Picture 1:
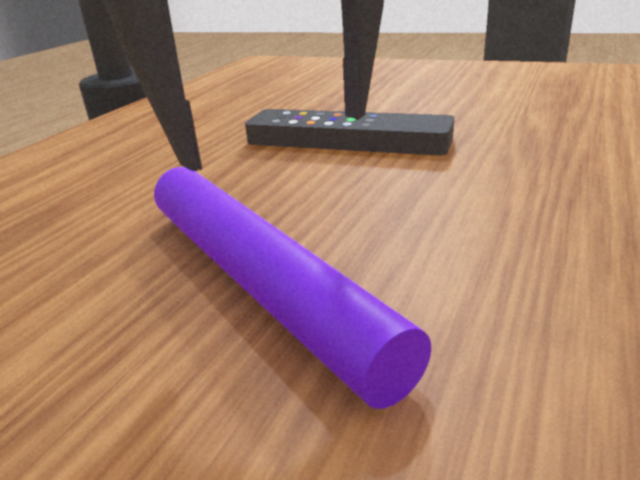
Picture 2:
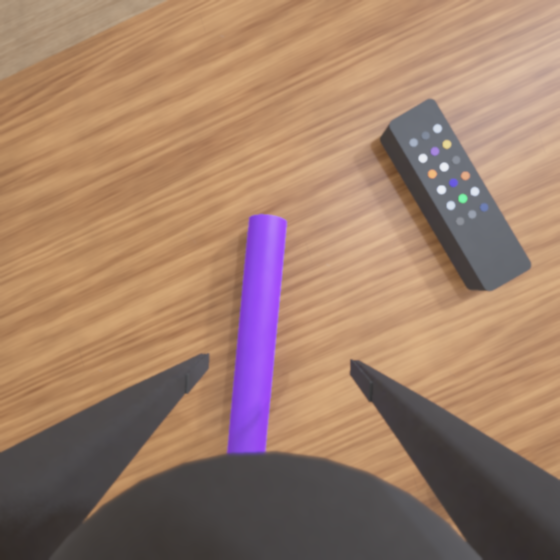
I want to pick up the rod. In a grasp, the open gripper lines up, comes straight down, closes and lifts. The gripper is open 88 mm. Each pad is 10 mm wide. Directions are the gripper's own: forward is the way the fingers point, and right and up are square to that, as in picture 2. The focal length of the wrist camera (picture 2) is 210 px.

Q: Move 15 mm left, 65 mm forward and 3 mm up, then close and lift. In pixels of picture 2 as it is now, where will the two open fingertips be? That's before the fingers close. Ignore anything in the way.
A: (217, 330) and (311, 333)

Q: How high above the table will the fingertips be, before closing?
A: 7 mm

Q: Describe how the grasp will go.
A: It's held firmly, and lifts cleanly.
